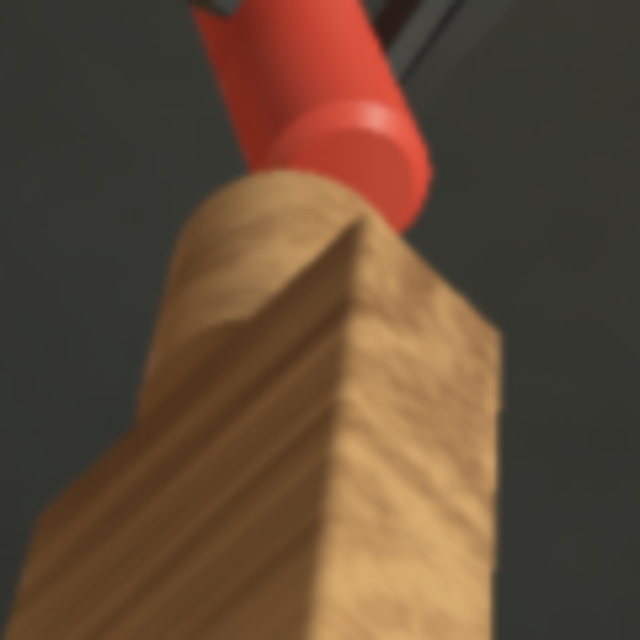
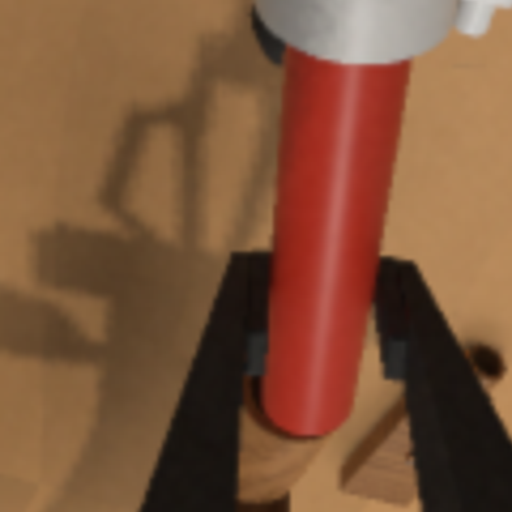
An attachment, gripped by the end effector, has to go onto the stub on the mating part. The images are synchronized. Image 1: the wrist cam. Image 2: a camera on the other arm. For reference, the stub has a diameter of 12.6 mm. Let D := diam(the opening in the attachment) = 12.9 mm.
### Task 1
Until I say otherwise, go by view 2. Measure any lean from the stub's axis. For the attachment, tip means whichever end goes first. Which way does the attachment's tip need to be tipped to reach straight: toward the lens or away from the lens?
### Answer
Away from the lens, by 5°.

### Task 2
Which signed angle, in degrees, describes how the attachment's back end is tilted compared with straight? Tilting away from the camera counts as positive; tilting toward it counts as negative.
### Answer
+5°

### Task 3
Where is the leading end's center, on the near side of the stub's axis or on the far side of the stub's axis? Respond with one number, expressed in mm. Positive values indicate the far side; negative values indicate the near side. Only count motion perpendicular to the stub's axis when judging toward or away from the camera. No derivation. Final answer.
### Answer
6.3

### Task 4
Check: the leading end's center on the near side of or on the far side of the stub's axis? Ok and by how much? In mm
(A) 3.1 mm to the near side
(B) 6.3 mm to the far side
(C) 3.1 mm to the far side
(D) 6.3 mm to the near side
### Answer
B

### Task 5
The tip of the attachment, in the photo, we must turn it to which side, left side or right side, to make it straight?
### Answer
left

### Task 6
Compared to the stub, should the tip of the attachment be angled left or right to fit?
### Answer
Left.
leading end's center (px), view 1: (287, 281)
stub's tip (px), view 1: (348, 189)
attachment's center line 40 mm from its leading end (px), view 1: (243, 549)
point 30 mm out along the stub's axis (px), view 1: (431, 395)
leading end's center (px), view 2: (293, 389)
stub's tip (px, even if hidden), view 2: (307, 402)
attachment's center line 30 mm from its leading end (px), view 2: (244, 467)
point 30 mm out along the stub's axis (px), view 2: (295, 505)
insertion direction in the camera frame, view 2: [0.09, -0.81, -0.58]
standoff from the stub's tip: 6.4 mm
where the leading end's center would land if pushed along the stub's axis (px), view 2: (296, 364)
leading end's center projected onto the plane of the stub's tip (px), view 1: (273, 240)

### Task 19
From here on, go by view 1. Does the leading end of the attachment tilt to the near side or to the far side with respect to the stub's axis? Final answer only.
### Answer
far side

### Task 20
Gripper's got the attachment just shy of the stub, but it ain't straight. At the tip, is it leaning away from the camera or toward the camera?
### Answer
Away
